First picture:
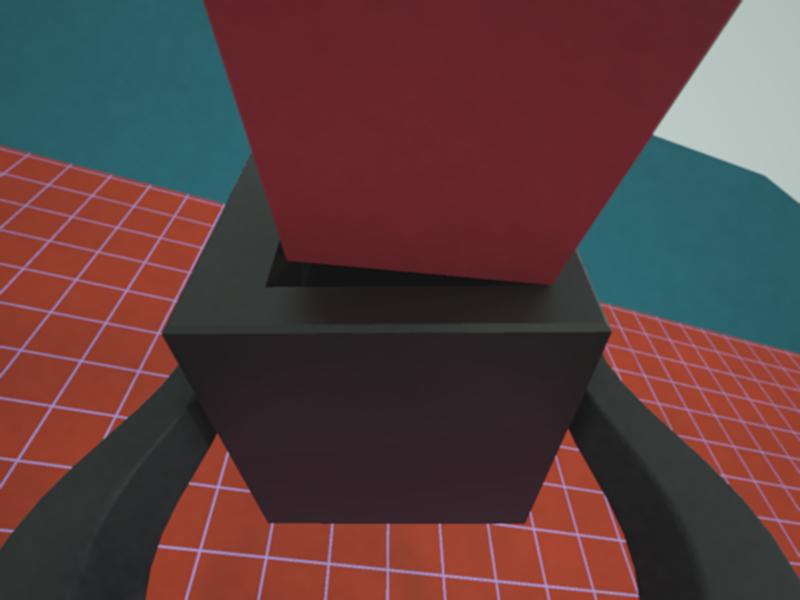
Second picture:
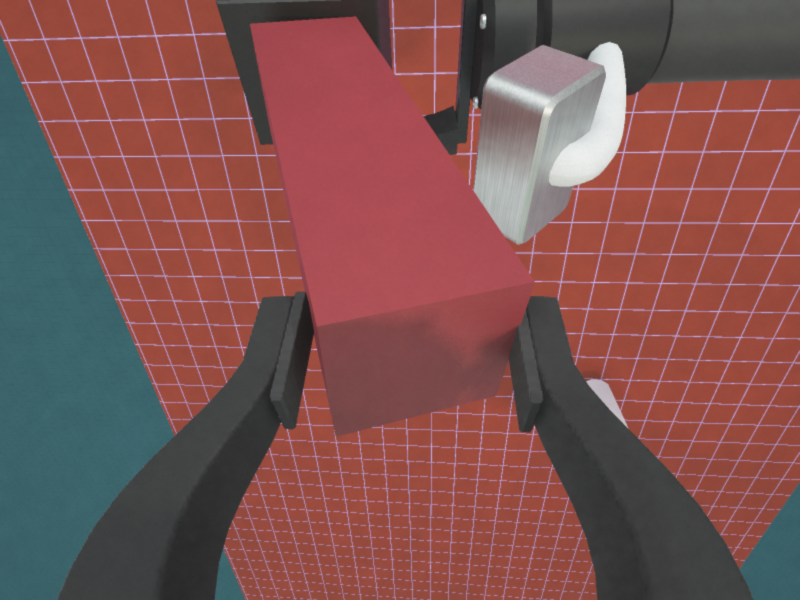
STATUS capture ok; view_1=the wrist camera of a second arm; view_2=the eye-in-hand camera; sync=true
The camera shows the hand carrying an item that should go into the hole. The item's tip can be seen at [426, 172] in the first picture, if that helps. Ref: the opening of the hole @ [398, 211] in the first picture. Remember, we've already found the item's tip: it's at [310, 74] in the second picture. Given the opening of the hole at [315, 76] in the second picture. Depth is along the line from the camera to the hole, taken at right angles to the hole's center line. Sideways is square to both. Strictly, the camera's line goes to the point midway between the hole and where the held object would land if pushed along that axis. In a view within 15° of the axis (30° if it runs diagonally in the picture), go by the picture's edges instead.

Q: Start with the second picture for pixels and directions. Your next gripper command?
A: Swing the item's back end 15° to the left and 11° further from the camera, pivoting on its tip. Turn it 4° anticlockwise, as seen from its back end. Move the item 2.0 mm to the right and 4.3 mm further from the camera. Then slide it straight in.
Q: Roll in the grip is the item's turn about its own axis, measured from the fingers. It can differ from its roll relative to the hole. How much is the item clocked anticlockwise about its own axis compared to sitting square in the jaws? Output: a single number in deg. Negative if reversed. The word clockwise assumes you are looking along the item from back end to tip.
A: -4
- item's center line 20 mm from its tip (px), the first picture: [441, 61]
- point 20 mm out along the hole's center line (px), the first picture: [396, 95]
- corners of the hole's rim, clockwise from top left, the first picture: [305, 158], [494, 156], [531, 285], [264, 287]
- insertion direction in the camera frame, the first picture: [0.02, 0.71, 0.70]
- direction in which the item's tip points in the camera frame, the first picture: [-0.04, 0.46, 0.89]
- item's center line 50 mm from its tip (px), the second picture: [334, 136]
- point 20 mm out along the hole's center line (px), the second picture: [307, 102]
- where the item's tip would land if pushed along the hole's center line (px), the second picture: [313, 65]
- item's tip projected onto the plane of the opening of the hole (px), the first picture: [425, 210]
